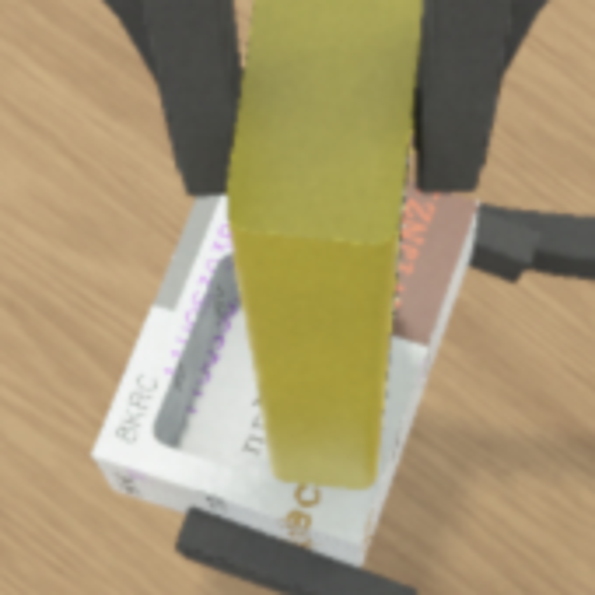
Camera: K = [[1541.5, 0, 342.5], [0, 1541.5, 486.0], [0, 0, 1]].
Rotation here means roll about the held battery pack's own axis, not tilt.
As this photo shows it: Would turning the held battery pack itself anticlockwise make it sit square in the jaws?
Yes

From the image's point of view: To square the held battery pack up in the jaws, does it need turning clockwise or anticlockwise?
Anticlockwise

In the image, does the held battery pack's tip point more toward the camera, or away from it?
Away
